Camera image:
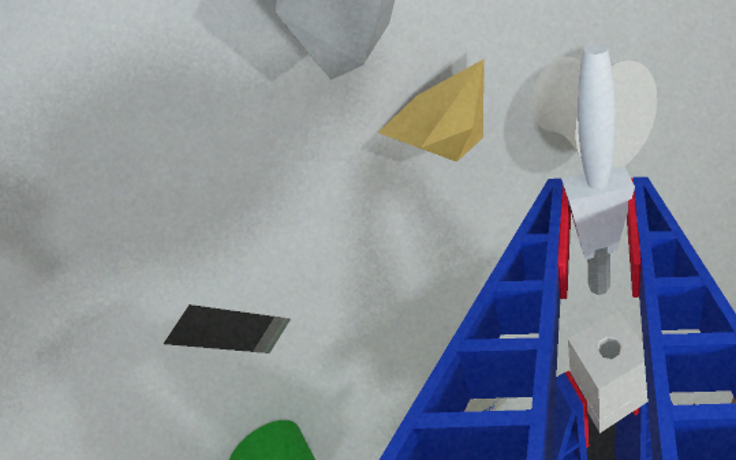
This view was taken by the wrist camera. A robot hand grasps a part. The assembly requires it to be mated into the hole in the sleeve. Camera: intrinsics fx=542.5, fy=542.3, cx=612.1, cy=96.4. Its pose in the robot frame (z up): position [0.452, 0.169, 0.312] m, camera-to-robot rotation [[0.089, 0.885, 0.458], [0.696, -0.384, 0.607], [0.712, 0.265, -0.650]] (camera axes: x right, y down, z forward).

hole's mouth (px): (609, 347)
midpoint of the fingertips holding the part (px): (598, 194)
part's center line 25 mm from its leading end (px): (598, 221)
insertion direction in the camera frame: [0.00, 0.84, 0.54]
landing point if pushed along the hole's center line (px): (600, 335)
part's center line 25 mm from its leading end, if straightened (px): (598, 221)

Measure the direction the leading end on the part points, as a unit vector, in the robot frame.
[0.99, 0.00, -0.13]

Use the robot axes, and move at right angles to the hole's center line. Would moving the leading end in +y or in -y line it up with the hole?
-y

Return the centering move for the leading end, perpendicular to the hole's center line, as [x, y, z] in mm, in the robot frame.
[0.6, -0.8, 4.7]

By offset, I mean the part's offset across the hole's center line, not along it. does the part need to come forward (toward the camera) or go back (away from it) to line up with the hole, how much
forward, 3.9 mm

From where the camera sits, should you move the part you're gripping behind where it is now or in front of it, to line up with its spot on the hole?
In front

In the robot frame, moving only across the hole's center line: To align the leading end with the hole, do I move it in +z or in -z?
+z
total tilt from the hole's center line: 0°
